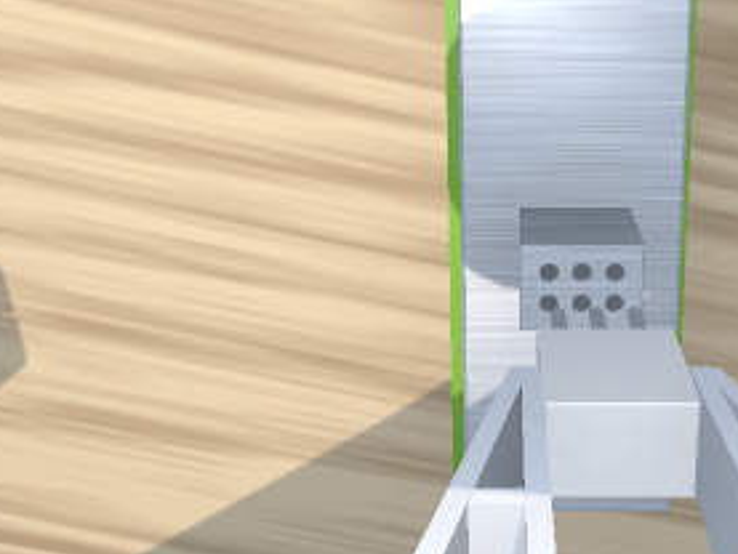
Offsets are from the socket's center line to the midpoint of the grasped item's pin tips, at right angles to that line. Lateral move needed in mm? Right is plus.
-0.8 mm
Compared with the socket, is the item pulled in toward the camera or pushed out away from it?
Pulled in
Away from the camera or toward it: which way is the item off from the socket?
toward
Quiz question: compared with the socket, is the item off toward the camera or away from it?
Toward it
